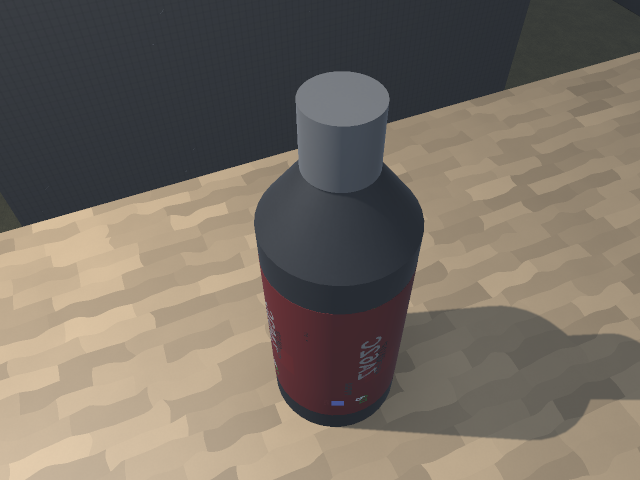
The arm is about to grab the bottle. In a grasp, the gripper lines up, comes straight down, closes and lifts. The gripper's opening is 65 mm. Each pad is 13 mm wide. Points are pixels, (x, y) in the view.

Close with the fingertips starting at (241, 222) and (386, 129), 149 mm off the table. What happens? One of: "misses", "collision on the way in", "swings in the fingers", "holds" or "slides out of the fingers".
holds
